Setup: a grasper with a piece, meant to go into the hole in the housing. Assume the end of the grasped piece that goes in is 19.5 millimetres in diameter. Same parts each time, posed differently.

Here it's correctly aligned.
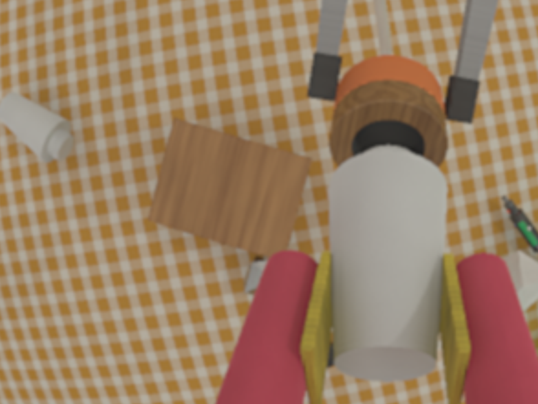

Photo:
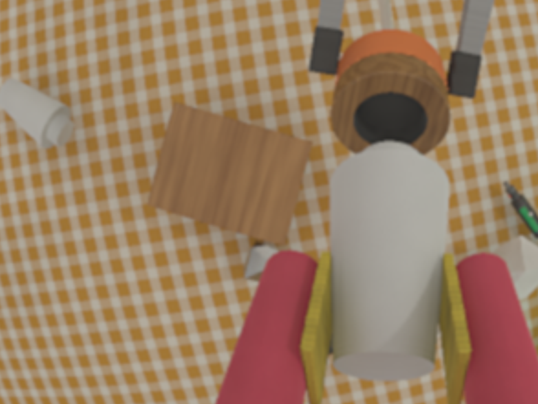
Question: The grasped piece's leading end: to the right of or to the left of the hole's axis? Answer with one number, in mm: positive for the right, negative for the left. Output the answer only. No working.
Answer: 0
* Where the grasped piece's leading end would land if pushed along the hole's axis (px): (390,133)

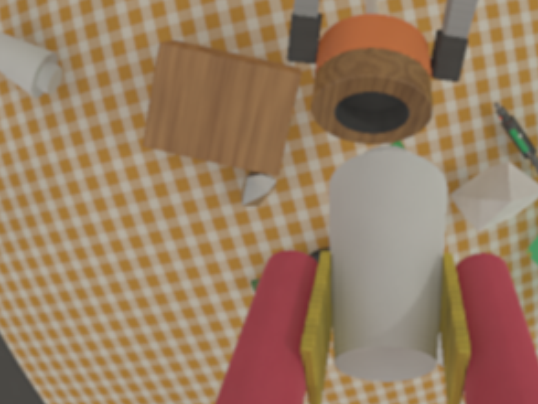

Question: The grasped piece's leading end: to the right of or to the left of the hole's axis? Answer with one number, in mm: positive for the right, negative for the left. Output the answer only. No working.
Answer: 5
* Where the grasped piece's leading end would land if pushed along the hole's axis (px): (388,123)

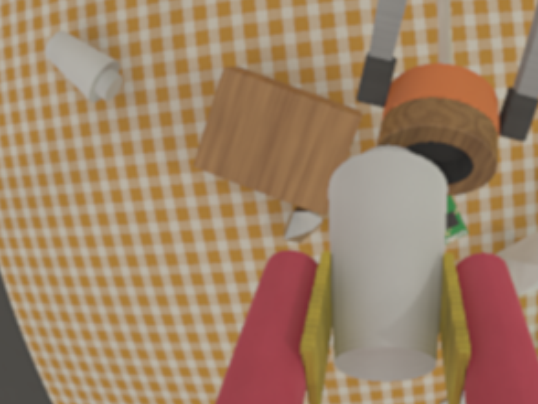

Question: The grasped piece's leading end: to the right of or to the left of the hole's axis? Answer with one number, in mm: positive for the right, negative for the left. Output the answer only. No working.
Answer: -13
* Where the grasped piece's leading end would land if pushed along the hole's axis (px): (390,158)

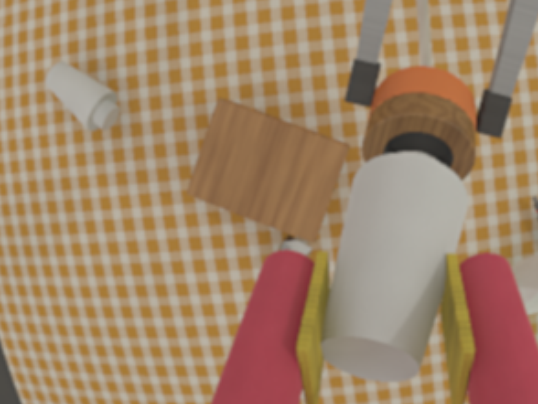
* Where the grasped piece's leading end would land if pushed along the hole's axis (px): (418,146)

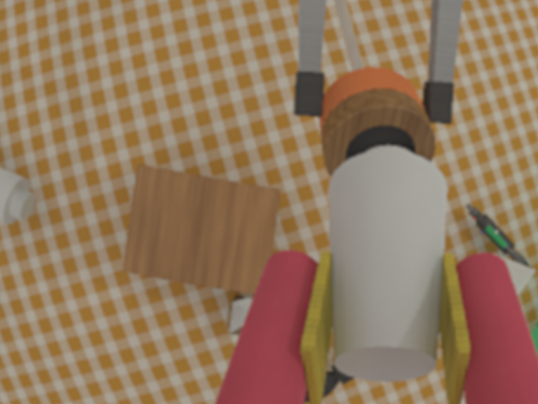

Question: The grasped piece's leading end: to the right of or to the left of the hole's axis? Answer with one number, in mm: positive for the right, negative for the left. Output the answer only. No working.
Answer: 1
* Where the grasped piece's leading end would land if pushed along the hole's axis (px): (380,141)

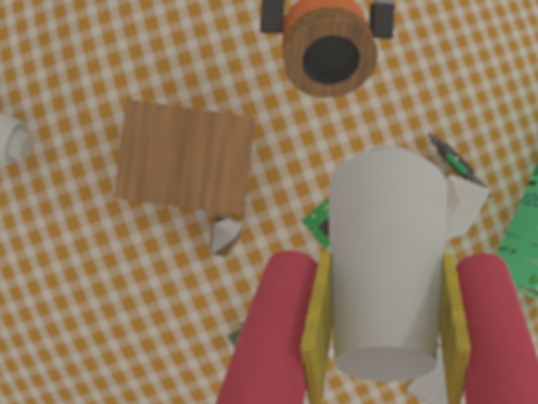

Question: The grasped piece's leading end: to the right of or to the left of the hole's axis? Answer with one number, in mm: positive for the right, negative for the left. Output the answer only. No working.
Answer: 9
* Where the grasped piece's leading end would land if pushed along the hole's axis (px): (354,58)

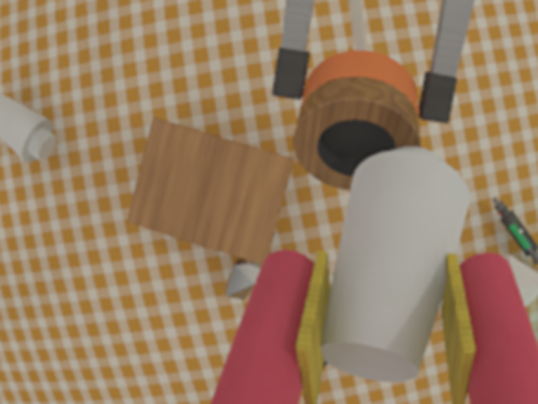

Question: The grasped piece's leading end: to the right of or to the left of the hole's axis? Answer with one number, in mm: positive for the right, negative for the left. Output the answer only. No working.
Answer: 17
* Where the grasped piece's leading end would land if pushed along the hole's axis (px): (415,165)
